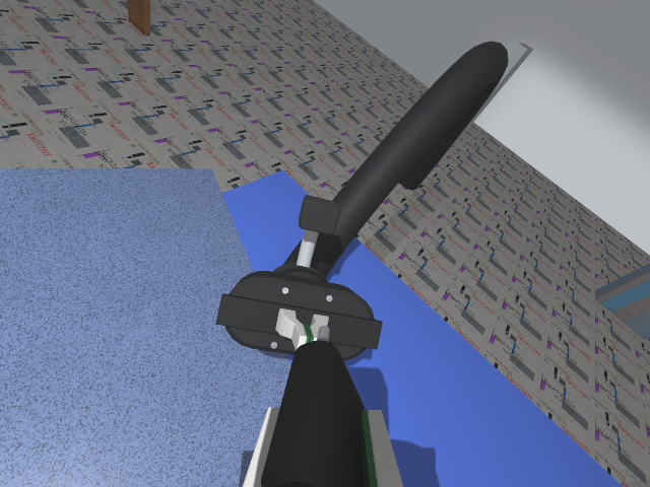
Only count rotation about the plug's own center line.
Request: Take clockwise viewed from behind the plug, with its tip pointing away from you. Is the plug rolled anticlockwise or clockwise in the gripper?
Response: Anticlockwise

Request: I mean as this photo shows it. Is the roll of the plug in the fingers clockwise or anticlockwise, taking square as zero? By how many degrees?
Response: 22.9° anticlockwise
